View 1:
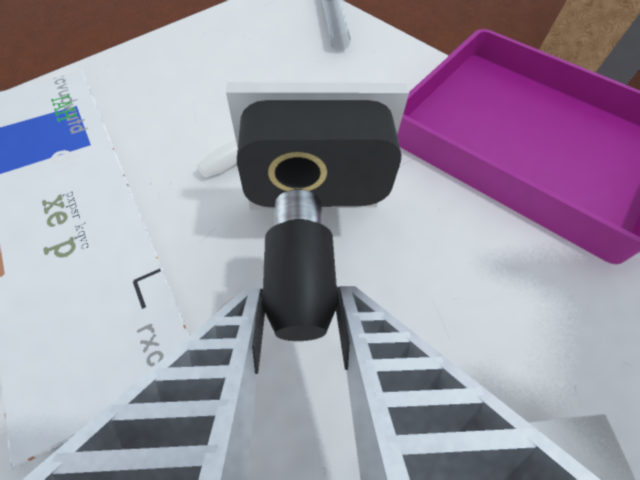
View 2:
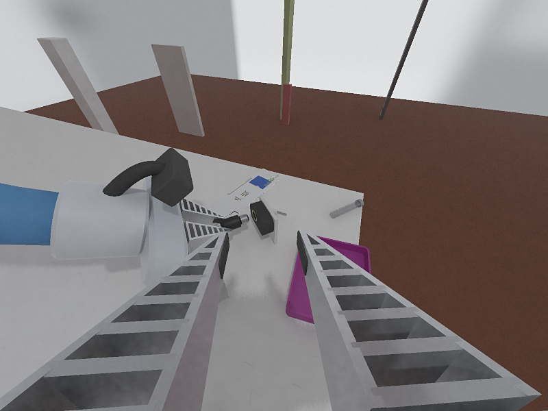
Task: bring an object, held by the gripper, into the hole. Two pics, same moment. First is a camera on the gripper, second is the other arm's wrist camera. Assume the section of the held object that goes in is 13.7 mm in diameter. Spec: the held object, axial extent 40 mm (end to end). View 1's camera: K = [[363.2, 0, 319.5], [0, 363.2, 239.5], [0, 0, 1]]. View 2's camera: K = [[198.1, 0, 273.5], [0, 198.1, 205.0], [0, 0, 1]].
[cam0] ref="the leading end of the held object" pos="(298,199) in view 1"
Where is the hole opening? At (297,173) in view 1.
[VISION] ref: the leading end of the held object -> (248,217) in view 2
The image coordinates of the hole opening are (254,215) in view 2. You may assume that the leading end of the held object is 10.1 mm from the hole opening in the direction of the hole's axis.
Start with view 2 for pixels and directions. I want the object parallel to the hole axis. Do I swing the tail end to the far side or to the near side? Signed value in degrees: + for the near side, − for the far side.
0
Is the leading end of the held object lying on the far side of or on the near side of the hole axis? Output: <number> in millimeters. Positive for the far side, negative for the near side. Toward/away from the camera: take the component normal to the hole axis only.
0
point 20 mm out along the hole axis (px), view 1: (298,226)
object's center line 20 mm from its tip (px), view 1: (299,258)
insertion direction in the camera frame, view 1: [-0.05, -0.85, 0.53]
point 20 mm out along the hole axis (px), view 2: (241,219)
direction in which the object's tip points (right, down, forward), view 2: [0.90, -0.29, 0.33]
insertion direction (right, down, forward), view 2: [0.90, -0.29, 0.33]
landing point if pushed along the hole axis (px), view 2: (254,215)
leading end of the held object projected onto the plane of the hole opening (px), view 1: (297,173)
